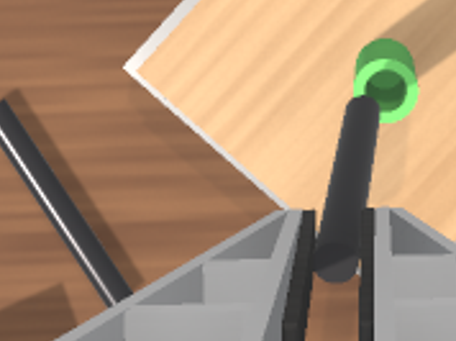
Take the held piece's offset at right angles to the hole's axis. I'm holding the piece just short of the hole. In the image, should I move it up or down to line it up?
up

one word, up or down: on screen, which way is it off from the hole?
down

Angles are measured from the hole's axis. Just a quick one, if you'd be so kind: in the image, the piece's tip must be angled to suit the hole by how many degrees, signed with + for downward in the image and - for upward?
+11°

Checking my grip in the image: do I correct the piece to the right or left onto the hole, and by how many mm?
Right, 3.6 mm

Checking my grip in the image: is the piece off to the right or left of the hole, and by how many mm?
Left, 3.6 mm

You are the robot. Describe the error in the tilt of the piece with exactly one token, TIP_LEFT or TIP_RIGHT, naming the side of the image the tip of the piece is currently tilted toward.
TIP_RIGHT

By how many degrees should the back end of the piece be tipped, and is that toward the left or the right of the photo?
4°, toward the right.

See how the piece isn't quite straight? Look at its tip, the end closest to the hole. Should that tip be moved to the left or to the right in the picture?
Left
